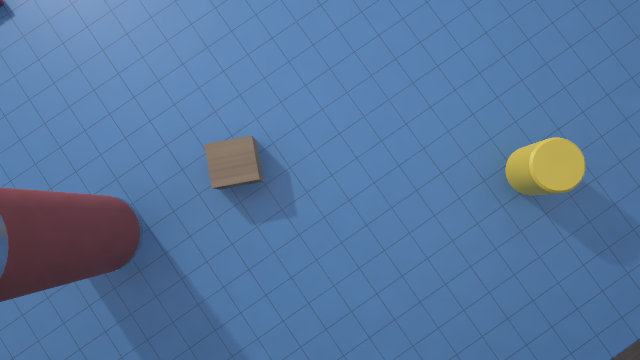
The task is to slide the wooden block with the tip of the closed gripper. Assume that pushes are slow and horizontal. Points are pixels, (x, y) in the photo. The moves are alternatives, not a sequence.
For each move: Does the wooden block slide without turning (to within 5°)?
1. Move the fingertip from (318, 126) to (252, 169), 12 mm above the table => No.
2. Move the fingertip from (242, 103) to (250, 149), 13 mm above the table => No.
